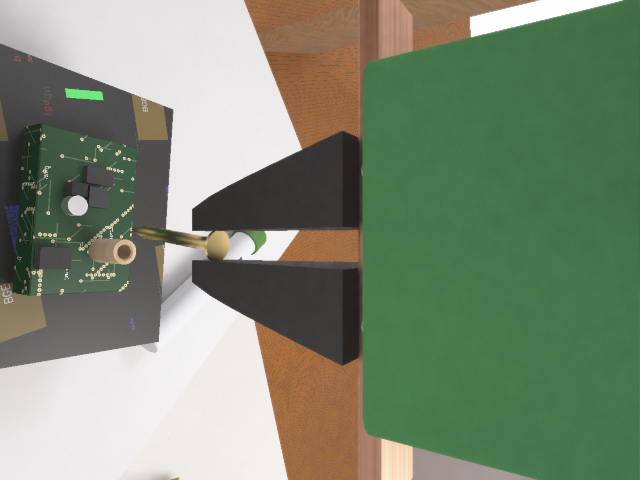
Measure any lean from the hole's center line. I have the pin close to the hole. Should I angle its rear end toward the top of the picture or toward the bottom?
Top
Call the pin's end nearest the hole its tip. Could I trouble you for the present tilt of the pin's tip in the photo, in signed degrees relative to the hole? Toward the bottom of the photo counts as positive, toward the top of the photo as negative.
-6°
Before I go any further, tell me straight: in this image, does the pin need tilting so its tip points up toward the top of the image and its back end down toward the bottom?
No
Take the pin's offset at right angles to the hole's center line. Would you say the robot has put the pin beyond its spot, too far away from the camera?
Yes
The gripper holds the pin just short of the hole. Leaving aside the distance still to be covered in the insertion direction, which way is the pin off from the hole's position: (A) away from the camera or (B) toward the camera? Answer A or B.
A
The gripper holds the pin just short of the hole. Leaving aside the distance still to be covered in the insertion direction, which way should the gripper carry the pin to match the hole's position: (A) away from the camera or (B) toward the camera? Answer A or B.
B
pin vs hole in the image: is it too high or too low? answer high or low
high
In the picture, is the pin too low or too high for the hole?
It's too high in the picture.
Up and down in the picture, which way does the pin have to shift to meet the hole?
Down
